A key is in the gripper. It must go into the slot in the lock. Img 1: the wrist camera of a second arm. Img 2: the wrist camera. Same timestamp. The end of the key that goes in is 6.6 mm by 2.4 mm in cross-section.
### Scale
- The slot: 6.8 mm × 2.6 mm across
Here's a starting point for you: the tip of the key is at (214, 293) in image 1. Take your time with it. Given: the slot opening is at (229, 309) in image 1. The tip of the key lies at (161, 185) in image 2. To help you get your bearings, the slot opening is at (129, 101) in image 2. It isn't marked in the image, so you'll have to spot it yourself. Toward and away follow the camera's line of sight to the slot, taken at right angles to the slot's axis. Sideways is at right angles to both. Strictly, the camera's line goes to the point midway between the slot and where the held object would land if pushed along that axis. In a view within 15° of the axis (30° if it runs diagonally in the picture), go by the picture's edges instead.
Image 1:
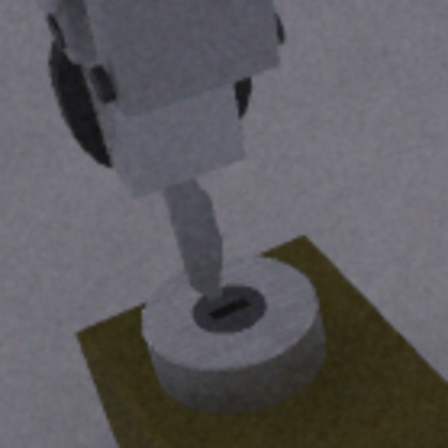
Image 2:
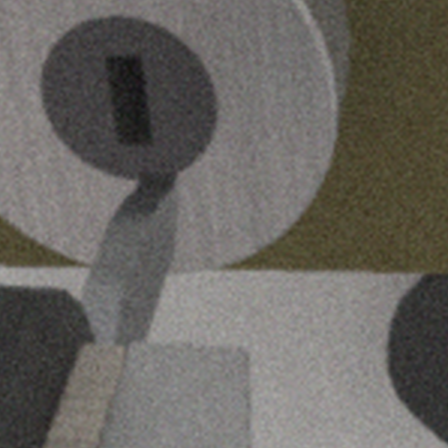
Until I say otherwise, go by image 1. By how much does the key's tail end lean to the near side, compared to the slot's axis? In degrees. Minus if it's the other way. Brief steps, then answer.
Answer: If it were straight, the key would be seen about 52° from end-on
It's seen about 52° from end-on
Its tail end leans 52 - 52 = 0°
=> 0

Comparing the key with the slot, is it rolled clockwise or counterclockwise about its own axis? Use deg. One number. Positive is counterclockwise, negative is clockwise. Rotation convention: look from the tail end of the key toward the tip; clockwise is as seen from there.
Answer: -3

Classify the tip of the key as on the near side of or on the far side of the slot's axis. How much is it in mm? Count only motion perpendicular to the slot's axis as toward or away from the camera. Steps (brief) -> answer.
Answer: Image 1: tip at (214, 293), slot at (229, 309)
Image 2: tip at (161, 185), slot at (129, 101)
Let g be the gap along the axis, d the offset away from image 1's camera, and s the offset to the right in image 1
s ≈ -1.7 mm
In image 1 it looks 3.0 mm out along the axis: 0.78 g + 0.63 d = 3.0
In image 2 it looks 4.1 mm across the axis (right is positive): -0.98 d - 0.19 s = 4.1
Solving: g = 7.0 mm, d = -3.9 mm
=> near side, 3.9 mm
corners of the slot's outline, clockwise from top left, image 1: (207, 313), (244, 297), (251, 305), (214, 321)
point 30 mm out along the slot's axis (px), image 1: (190, 159)
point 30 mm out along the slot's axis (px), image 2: (29, 340)
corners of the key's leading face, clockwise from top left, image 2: (142, 171), (177, 173), (179, 199), (145, 197)
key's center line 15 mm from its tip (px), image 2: (118, 306)
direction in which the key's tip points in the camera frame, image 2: [0.04, -0.67, 0.74]
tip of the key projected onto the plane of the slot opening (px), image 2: (178, 137)
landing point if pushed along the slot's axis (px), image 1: (223, 325)
